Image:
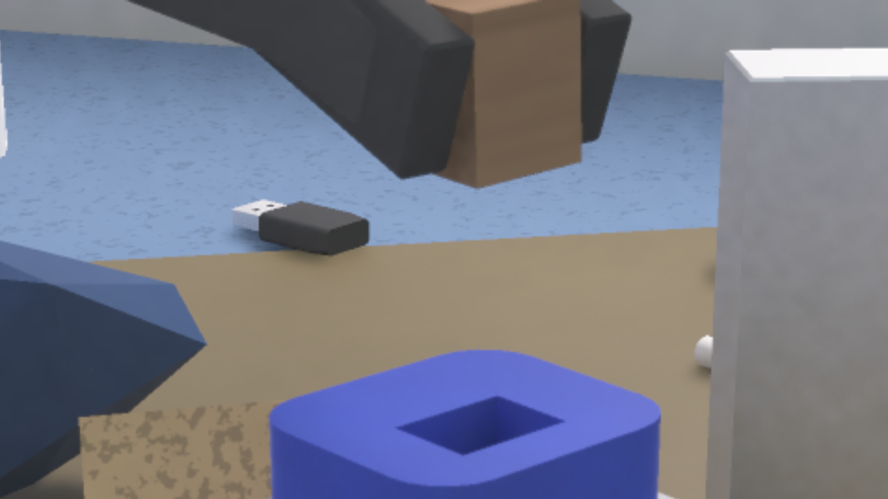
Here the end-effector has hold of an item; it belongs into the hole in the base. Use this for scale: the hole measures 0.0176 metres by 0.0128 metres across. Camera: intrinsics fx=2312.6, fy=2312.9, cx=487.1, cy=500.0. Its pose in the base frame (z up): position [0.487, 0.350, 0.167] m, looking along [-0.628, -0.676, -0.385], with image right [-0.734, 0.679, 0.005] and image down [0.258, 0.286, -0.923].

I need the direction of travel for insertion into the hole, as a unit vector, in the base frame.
[0.00, 0.00, -1.00]

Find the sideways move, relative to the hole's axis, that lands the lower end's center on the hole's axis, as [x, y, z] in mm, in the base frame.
[-0.2, -3.4, 0.0]

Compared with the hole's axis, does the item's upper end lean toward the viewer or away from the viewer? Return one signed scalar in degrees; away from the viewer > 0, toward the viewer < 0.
-2

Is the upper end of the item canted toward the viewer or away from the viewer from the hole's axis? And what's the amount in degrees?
toward, 2°

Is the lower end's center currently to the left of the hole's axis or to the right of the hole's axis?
right

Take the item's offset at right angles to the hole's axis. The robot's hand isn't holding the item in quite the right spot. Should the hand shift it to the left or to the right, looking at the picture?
It should shift it to the left.

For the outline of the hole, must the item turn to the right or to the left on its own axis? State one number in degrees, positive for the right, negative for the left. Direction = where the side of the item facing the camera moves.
3

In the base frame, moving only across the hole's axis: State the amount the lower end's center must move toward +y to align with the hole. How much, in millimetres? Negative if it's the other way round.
-3.4

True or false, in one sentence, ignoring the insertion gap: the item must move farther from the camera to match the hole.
True, it must move farther from the camera.

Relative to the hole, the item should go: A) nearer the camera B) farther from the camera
B

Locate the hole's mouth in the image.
[480, 424]

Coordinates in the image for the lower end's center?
[499, 166]

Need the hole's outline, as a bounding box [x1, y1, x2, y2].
[394, 395, 566, 455]

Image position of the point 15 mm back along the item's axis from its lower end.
[496, 40]

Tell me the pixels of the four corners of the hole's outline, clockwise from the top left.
[394, 427], [497, 395], [566, 421], [463, 455]

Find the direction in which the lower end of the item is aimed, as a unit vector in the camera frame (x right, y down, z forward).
[0.03, 0.91, 0.41]

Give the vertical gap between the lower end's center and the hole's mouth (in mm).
33.8 mm

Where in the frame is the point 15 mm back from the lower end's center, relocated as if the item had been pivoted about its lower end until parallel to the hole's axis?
[500, 39]

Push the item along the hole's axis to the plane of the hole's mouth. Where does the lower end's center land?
[498, 432]
